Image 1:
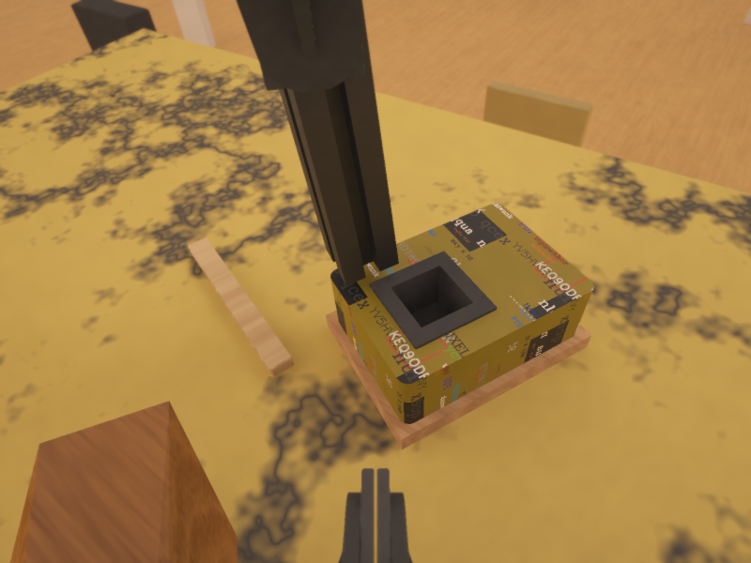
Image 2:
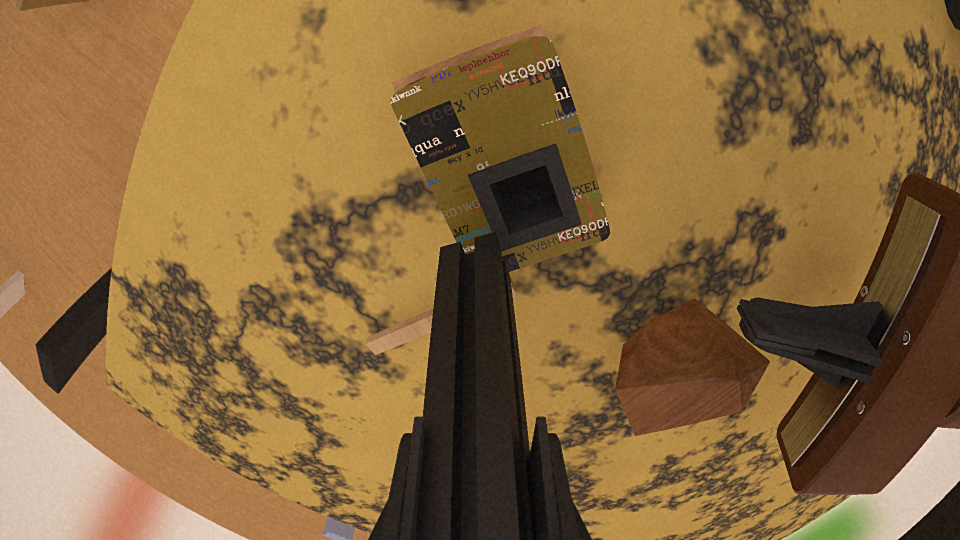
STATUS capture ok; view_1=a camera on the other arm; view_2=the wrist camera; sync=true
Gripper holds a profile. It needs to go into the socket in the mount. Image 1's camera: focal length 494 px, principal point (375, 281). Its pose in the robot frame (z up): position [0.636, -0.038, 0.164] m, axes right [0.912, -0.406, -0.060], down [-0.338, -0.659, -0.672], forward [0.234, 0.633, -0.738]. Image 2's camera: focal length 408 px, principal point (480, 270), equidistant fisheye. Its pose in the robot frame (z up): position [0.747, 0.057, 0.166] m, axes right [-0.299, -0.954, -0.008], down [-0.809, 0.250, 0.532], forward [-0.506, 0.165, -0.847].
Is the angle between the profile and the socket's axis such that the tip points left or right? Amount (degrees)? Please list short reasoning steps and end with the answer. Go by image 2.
Tip at (476, 262)
50 mm back along its center line: (477, 370)
If it were straight, that would be at (473, 361)
The difference has a component of 3.0 px right
At about 3.8 px/mm, that's 3.0 / 3.8 = 0.8 mm
Its rear end leans asin(0.8 / 50) = 1° that way, so its tip points left
Final answer: Left, 1°

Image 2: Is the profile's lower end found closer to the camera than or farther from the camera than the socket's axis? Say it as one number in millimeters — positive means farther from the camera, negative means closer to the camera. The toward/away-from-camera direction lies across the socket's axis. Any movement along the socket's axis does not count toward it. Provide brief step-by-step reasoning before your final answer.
Image 2: tip at (476, 262), socket at (527, 200)
Image 1: tip at (361, 256), socket at (431, 295)
Let g be the gap along the axis, d the offset away from image 2's camera, and s the offset to the right in image 2
s ≈ -19.7 mm
In image 2 it looks 16.8 mm out along the axis: 0.39 g + 0.9 d + 0.16 s = 16.8
In image 1 it looks 12.8 mm out along the axis: 0.65 g - 0.24 d - 0.72 s = 12.8
Solving: g = 5.2 mm, d = 19.9 mm
Final answer: 19.9

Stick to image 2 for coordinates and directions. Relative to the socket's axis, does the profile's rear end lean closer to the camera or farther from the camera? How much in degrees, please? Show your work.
If it were straight, the profile would be seen about 31° from end-on
It's seen about 35° from end-on
Its rear end leans 35 - 31 = 4° farther from the camera, so its tip points closer to the camera
Final answer: Farther, 4°

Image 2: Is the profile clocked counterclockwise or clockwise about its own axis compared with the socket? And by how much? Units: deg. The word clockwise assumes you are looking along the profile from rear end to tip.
Clockwise, 4°

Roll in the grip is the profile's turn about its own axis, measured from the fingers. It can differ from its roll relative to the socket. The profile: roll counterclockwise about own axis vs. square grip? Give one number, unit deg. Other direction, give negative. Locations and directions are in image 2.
17

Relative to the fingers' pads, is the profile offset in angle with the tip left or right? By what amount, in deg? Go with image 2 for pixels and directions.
Left, 1°
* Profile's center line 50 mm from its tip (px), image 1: (334, 134)
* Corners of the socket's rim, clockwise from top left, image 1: (390, 287), (439, 265), (473, 302), (421, 327)
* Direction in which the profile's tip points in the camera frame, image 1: [0.13, 0.64, 0.75]
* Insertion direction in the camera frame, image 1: [0.06, 0.67, 0.74]
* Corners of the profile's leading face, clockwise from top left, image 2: (440, 247), (495, 231), (510, 276), (458, 289)
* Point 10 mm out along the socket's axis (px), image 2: (530, 212)
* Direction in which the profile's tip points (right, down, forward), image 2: [-0.02, -0.59, 0.81]
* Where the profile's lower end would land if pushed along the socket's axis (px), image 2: (476, 254)
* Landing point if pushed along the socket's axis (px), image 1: (362, 266)
